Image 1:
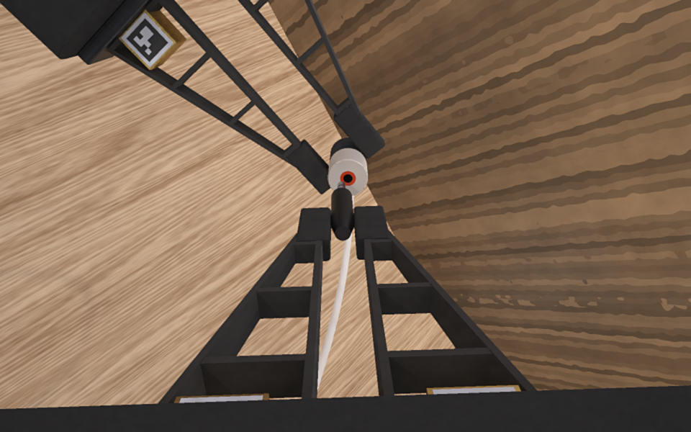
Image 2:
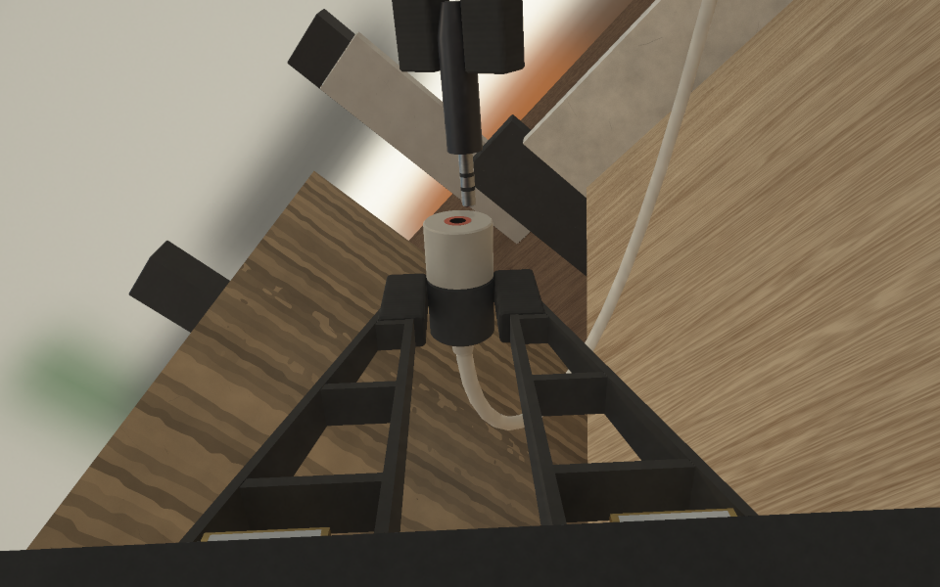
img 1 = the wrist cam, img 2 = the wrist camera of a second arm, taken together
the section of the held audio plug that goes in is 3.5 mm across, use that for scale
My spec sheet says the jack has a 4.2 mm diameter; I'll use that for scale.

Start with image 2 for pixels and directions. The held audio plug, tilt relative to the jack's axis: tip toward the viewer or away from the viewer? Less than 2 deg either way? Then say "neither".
neither
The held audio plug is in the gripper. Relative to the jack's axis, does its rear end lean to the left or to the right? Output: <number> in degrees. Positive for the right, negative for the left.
-2.4
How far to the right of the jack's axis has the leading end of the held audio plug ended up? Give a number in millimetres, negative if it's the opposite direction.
3.0
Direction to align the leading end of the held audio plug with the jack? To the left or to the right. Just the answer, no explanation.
Left
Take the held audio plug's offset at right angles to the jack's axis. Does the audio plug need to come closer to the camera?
No.
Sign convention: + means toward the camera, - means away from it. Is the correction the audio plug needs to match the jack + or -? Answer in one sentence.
The correction is -.
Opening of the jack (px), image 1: (347, 178)
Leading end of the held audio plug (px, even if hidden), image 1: (341, 184)
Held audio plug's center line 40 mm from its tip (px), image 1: (342, 225)
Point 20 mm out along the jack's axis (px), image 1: (347, 197)
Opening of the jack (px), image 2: (457, 220)
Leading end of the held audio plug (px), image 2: (469, 205)
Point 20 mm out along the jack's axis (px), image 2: (454, 141)
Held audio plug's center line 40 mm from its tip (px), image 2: (455, 32)
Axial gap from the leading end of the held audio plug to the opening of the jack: 4.1 mm
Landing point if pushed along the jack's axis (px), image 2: (469, 221)
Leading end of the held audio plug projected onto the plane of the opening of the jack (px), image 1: (341, 181)
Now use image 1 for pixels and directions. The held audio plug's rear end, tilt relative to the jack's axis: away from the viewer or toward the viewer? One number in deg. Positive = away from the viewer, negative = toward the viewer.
-2.1
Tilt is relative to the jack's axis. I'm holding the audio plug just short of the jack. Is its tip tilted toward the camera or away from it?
Away from the camera.
